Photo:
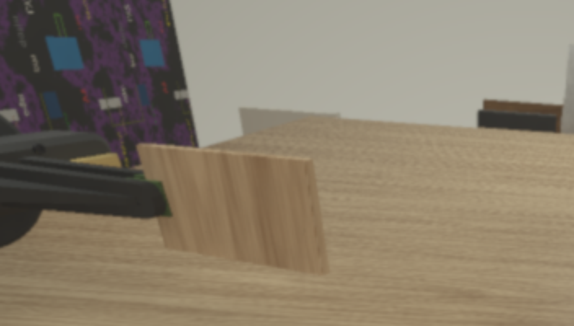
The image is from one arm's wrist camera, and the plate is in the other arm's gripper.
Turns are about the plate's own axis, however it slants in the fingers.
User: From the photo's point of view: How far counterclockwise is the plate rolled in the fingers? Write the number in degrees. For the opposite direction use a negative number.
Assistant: -3

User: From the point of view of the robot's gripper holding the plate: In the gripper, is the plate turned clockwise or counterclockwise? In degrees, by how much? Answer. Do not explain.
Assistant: counterclockwise, 3 degrees

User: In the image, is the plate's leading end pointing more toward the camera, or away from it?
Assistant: toward
